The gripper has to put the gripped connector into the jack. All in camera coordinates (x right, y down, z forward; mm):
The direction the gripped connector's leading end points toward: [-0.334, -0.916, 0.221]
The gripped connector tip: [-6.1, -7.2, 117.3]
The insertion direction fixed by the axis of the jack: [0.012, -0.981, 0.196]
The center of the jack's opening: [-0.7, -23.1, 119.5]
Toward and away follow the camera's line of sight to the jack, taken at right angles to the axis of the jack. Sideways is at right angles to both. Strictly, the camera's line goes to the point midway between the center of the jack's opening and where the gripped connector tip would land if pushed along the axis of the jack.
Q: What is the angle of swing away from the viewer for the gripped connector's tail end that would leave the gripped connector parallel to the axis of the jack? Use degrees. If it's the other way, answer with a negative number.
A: +3.0
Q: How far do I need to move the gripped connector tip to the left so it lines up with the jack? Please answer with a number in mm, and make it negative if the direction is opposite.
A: -5.2
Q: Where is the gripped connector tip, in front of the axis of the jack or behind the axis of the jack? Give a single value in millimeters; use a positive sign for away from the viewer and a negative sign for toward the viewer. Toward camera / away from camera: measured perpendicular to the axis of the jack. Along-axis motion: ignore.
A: +1.1
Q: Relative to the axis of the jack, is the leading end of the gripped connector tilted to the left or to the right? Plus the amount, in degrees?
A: Left, 20.1°
